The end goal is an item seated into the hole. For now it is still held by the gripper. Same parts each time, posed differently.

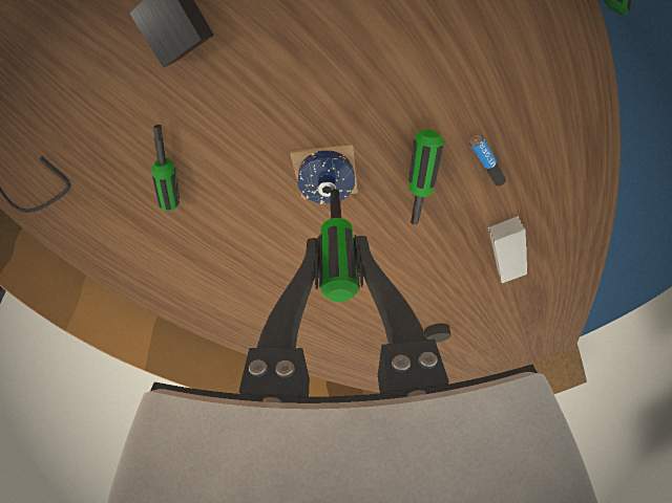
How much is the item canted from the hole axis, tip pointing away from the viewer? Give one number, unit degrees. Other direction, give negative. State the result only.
0

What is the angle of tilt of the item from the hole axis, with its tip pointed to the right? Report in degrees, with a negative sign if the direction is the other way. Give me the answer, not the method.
0

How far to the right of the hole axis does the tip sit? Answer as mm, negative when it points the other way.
5.1

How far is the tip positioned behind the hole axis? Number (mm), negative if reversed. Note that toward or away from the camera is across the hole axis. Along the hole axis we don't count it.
2.0

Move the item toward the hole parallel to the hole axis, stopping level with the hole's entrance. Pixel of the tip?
(334, 192)

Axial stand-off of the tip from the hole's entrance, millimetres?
0.1 mm

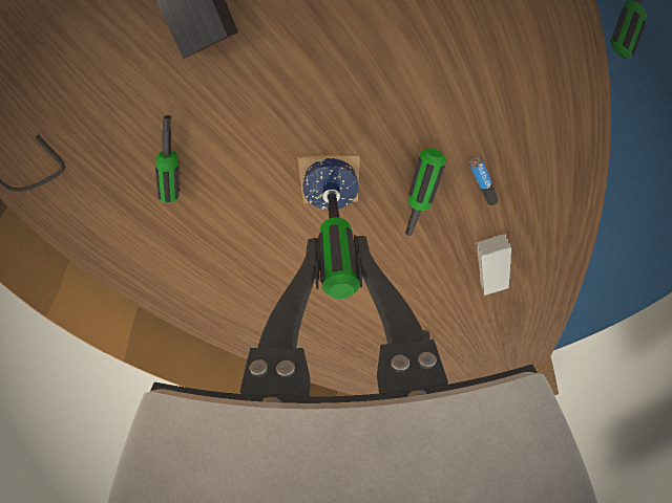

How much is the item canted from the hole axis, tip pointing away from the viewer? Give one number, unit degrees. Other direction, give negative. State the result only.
5

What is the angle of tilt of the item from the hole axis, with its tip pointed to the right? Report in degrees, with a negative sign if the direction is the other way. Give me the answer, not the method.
-2

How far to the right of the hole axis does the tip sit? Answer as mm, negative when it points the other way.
0.5

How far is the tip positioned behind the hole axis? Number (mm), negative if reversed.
-1.9

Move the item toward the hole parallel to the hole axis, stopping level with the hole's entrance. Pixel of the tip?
(332, 194)

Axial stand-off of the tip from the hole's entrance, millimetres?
1.9 mm

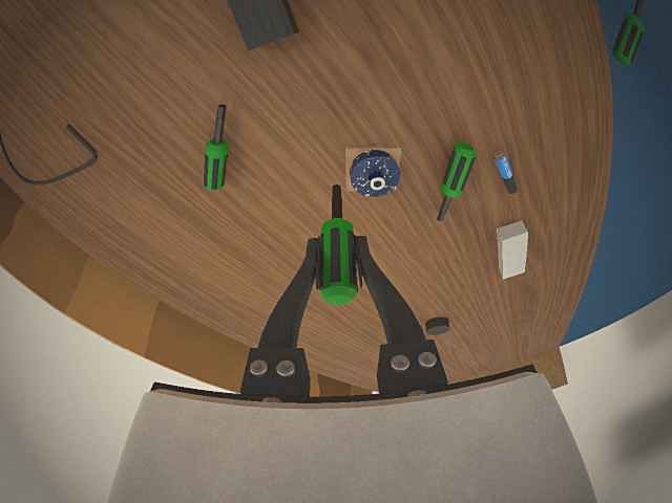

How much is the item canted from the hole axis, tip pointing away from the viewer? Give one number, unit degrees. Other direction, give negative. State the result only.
-6

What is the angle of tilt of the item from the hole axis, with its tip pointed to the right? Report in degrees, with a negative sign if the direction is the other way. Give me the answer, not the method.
2

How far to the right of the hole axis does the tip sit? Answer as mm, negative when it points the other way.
-28.6

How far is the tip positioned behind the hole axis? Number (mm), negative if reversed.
-19.8

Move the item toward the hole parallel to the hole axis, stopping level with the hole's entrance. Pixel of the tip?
(335, 168)

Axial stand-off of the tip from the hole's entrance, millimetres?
22.8 mm

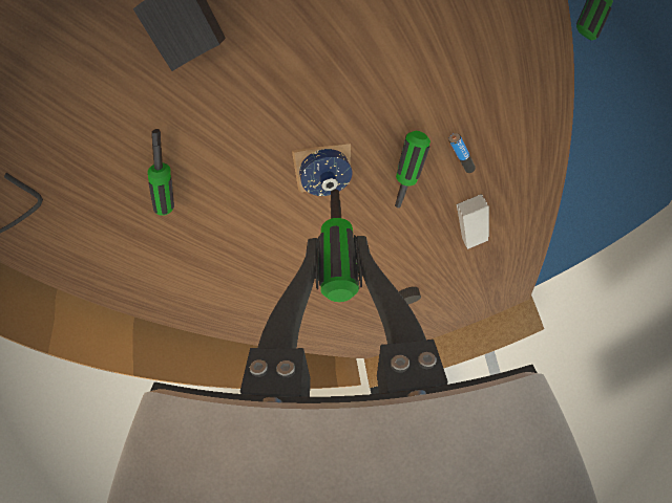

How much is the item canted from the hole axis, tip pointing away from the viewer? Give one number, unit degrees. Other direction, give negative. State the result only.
10

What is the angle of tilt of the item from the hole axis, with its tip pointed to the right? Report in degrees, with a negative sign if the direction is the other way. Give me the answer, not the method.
9

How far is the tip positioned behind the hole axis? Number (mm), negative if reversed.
-9.7

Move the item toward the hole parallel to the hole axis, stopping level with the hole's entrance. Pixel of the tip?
(329, 175)

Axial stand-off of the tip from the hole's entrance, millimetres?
17.2 mm

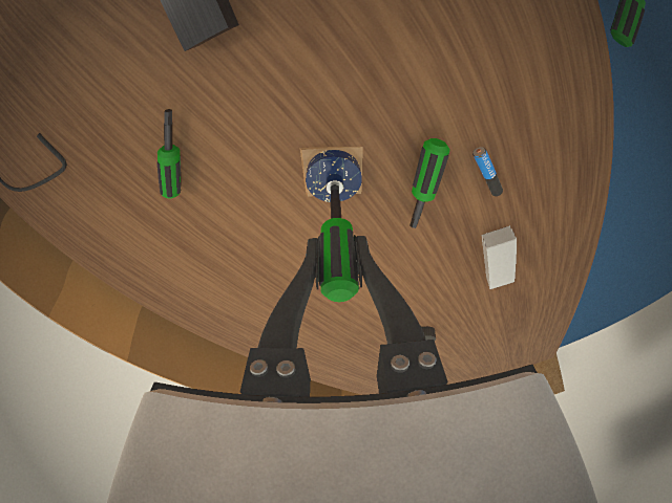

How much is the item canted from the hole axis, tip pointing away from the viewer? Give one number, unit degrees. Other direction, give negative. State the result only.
0

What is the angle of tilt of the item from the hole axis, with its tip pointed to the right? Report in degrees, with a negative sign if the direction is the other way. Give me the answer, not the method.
0

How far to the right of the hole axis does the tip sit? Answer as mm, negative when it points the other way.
0.0

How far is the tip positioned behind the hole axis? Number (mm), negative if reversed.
0.0

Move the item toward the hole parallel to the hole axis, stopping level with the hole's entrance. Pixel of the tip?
(334, 188)

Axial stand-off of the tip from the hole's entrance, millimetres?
4.2 mm

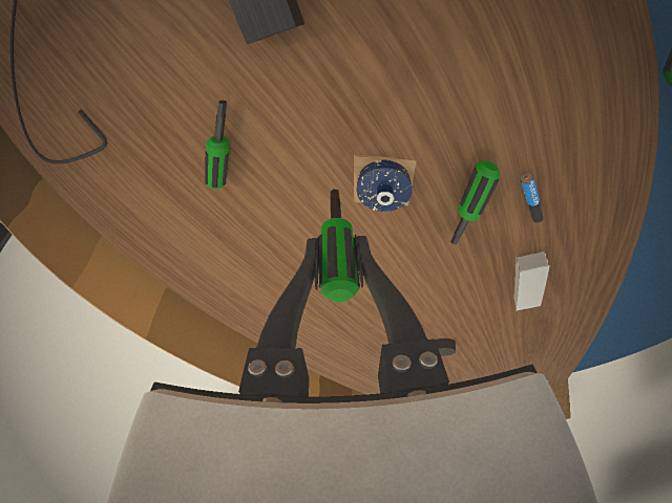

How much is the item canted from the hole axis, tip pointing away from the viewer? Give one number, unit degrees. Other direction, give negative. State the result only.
1

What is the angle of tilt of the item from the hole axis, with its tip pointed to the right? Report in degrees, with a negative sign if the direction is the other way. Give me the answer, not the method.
-8

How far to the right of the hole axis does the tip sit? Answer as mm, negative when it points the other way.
-33.8

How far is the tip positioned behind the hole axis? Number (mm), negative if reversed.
-5.0

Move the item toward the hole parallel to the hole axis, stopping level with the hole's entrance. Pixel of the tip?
(335, 189)

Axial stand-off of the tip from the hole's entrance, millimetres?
2.7 mm

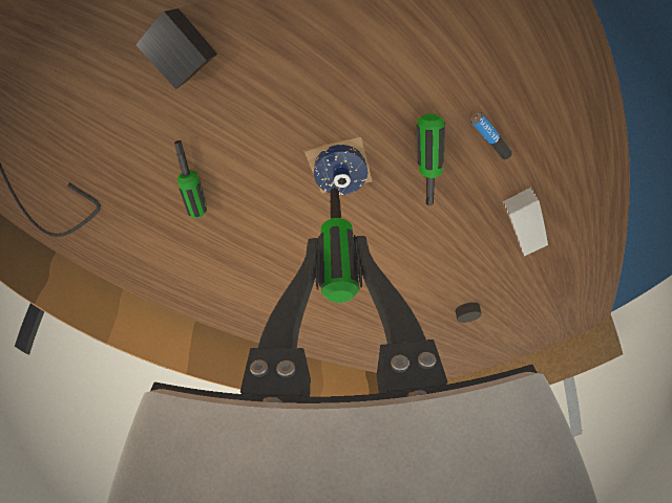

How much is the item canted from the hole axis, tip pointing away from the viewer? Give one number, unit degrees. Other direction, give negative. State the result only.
0

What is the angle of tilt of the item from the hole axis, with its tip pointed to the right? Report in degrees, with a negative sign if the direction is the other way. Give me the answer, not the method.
0

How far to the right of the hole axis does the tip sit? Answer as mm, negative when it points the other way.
-5.6

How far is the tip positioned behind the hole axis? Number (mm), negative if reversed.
-2.9

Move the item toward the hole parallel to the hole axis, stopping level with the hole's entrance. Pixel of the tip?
(333, 178)

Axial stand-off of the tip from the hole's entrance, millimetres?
14.1 mm
